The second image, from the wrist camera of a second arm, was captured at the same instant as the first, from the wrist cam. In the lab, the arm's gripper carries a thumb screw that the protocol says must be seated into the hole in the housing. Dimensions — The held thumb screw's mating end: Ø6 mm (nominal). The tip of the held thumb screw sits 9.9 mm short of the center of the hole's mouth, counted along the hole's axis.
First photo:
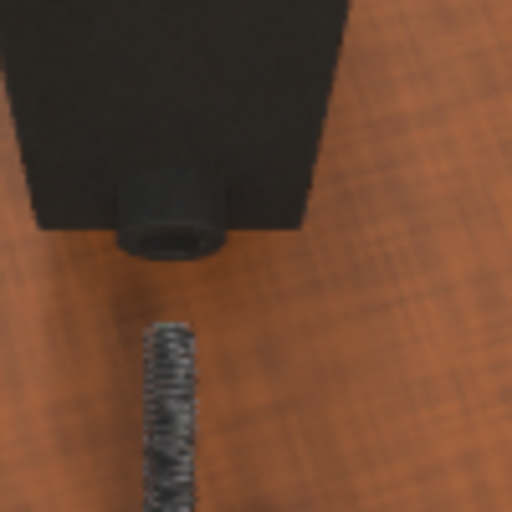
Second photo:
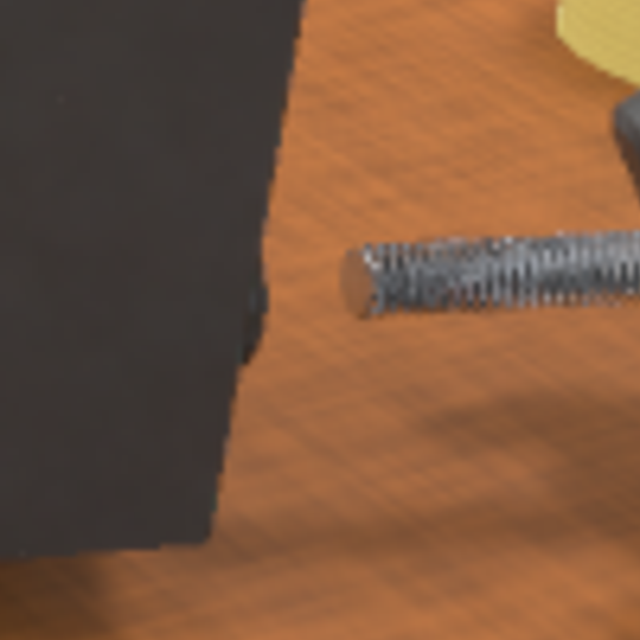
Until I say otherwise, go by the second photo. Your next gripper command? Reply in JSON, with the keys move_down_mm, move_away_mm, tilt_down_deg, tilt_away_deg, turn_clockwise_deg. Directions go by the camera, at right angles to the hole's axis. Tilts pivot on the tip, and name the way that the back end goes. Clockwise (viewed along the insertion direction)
{"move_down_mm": 0.0, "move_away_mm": 0.0, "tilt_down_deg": 0, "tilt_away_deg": 0, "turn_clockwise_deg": 0}
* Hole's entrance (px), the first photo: (170, 243)
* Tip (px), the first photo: (170, 330)
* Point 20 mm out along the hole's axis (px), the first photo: (170, 422)
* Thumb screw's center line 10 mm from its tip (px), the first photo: (170, 421)
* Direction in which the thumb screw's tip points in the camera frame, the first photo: [0.01, -0.96, 0.30]
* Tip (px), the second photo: (355, 282)
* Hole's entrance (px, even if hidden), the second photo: (236, 289)
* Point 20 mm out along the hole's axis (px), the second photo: (474, 275)
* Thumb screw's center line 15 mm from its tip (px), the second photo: (530, 272)
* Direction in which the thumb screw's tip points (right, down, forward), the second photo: [-0.97, 0.05, -0.24]
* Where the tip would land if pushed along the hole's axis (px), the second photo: (236, 289)
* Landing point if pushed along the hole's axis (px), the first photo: (170, 243)
